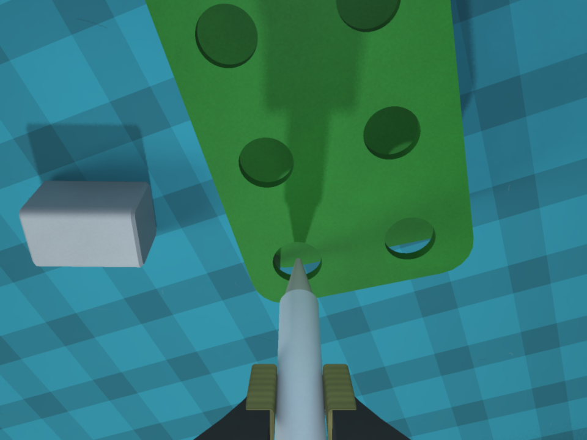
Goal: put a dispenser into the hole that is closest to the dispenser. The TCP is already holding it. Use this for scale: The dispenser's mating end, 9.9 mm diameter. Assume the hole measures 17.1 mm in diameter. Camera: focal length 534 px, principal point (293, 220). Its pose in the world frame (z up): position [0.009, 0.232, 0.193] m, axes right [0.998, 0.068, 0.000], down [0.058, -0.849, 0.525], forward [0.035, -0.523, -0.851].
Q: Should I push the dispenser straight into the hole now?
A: Yes. It's lined up and straight, so push it straight in.
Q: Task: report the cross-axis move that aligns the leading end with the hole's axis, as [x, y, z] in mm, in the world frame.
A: [-0.2, -2.2, 0.0]
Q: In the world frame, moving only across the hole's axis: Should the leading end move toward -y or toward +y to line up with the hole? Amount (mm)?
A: -y, 2 mm
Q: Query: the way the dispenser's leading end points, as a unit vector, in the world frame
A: [0.00, 0.00, -1.00]
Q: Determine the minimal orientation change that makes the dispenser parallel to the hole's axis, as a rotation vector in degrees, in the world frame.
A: [0, 0, 0]
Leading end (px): (298, 260)
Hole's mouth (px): (297, 262)
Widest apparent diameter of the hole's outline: 49 px
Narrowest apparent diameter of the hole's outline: 40 px
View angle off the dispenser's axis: 36°
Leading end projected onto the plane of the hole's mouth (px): (298, 257)
